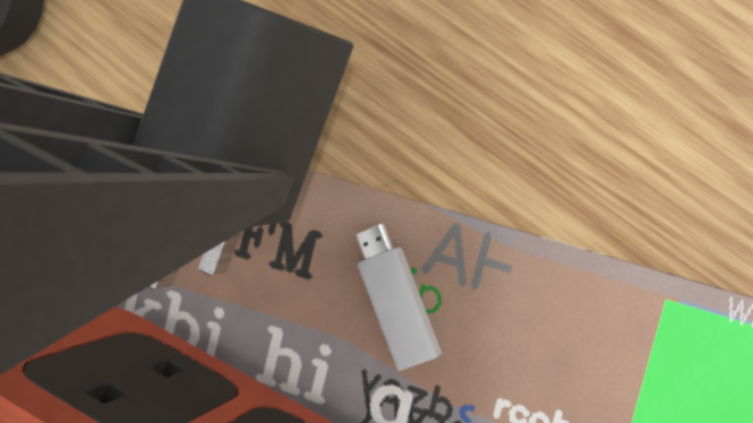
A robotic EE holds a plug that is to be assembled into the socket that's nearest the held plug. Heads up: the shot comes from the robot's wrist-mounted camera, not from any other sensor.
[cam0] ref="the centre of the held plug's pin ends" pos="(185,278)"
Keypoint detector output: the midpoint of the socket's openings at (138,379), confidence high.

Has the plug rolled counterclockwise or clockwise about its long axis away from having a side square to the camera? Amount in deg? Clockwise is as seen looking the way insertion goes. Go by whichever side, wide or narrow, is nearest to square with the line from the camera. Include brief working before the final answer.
Across its tip, its midline runs from (178,274) to (192,281)
Square to the camera, that would run from (176,275) to (194,280)
So it's rolled about 28° clockwise
Answer: clockwise, 28°
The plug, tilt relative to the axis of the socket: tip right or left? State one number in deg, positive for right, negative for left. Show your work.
Tip at (185,278)
50 mm back along its center line: (260,66)
If it were straight, that would be at (266,69)
The difference has a component of 5.7 px left
At about 4.77 px/mm, that's 5.7 / 4.77 = 1.2 mm
Its back end leans asin(1.2 / 50) = 1° that way, so its tip points right
Answer: 1
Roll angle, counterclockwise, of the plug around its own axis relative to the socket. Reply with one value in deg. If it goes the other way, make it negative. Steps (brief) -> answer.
Across its tip, its midline runs from (178,274) to (192,281)
Matched to the socket, that would run from (178,274) to (192,281)
So it's rolled about 0°
Answer: 0
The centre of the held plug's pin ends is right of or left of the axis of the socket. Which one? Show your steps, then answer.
Tip at (185,278), socket at (138,379)
Gap along the axis ≈ 25.6 mm
Pushed straight in, it lands at (145,380)
Its miss has a component of 7.3 px right
Scale that way ≈ 4.59 px/mm
Offset = 7.3 / 4.59 = 1.6 mm
Answer: right
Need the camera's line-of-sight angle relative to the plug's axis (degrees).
72°
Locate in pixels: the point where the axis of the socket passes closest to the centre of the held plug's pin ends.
(178,276)
